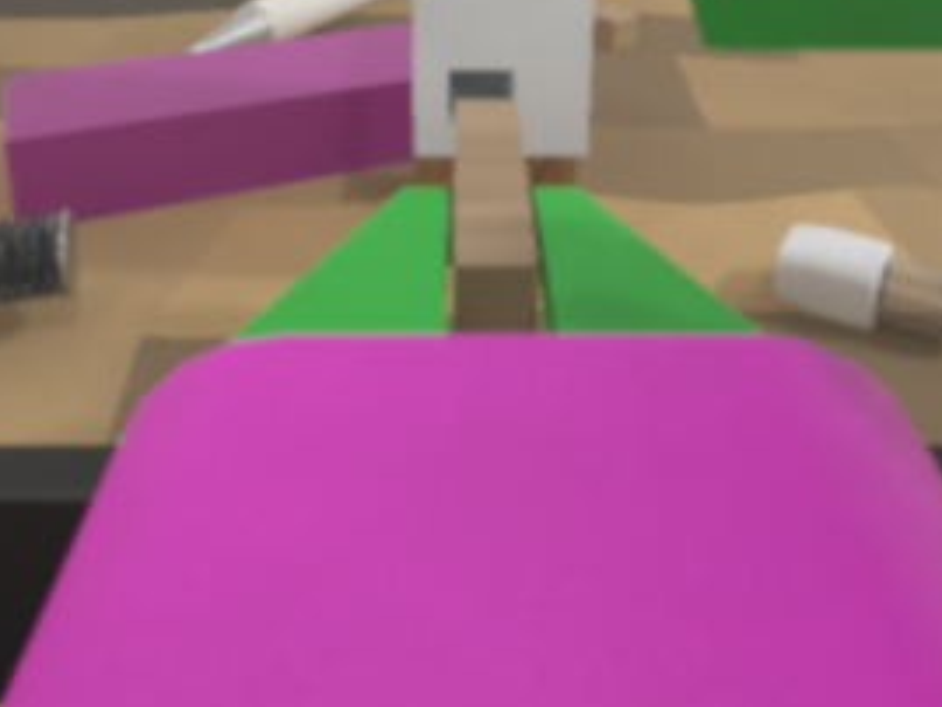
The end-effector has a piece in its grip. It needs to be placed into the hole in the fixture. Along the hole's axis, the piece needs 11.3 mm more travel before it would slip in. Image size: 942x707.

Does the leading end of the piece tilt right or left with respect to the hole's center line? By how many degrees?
0°
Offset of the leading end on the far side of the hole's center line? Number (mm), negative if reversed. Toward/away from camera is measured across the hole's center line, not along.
0.2
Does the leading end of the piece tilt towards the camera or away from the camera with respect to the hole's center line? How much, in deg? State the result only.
0°
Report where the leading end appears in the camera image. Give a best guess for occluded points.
(486, 126)
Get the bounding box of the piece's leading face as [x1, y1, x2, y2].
[458, 100, 514, 152]
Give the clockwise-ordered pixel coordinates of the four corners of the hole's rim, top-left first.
(448, 70), (514, 70), (513, 130), (448, 130)
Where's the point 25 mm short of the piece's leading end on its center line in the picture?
(489, 196)
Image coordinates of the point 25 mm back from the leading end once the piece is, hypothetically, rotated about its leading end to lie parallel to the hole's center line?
(489, 195)
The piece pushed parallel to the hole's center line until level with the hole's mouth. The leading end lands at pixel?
(484, 101)
